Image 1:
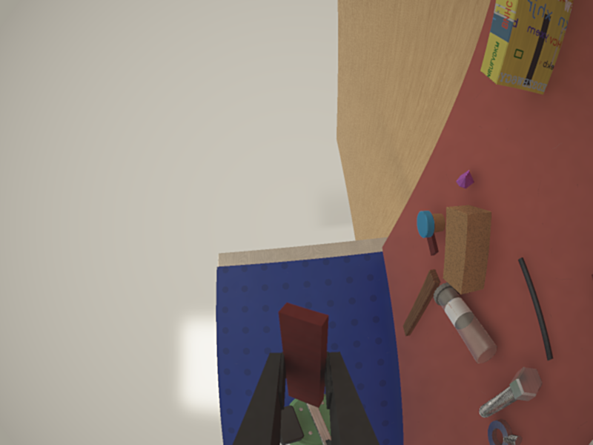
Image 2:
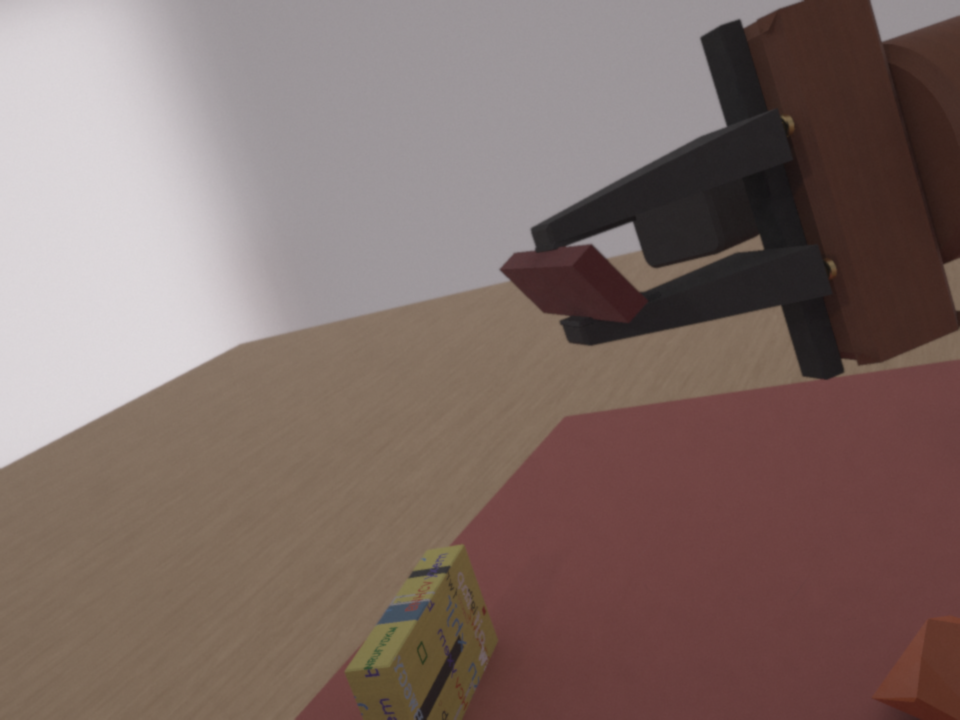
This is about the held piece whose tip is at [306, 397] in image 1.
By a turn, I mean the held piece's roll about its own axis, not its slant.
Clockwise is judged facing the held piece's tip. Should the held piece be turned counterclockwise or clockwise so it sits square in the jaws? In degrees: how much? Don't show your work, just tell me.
clockwise, 27°
